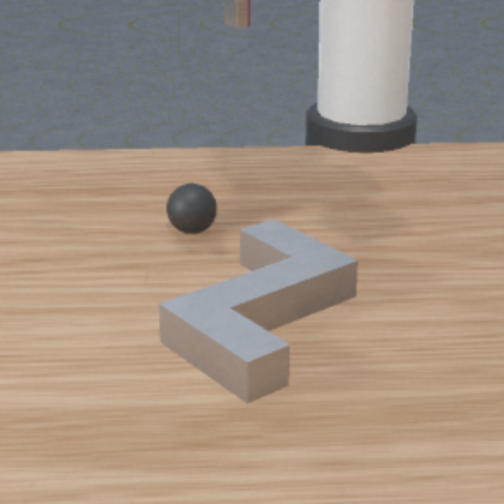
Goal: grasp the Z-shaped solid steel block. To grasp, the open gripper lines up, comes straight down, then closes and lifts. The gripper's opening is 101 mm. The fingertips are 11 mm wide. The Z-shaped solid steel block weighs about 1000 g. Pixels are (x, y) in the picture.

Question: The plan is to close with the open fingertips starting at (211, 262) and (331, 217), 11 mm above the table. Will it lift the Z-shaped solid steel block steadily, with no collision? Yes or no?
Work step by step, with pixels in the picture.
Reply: Way in: clear.
The fingers overlap it by 12 mm from their tips.
Width at the pads: 27 mm
Once gripped, the pads press on it head-on.
Weight: about 1000 g
Center of mass: (262, 300), 74 mm horizontally from the middle of where it's gripped
That's more twist than the pads can resist.
Answer: No
